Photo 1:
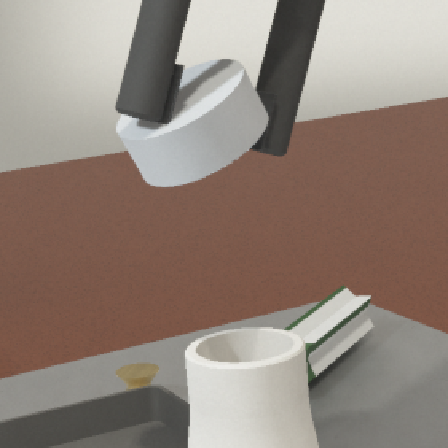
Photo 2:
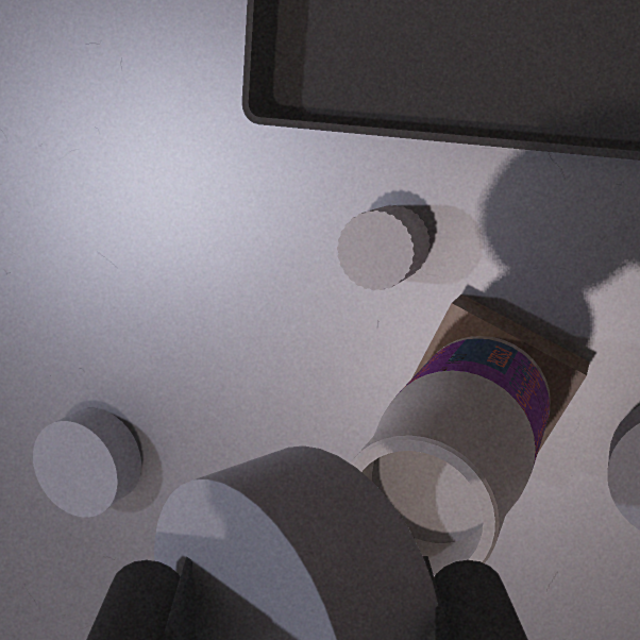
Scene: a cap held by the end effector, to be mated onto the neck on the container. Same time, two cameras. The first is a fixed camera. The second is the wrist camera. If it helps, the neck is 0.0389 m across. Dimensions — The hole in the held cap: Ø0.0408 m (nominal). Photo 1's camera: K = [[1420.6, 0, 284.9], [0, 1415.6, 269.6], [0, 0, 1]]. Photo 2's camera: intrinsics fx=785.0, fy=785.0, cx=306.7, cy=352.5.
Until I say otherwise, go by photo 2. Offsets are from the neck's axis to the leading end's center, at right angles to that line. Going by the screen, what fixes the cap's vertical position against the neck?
Bring it lower

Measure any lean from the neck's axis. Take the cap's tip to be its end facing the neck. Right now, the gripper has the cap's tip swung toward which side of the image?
Right

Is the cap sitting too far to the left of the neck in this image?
No
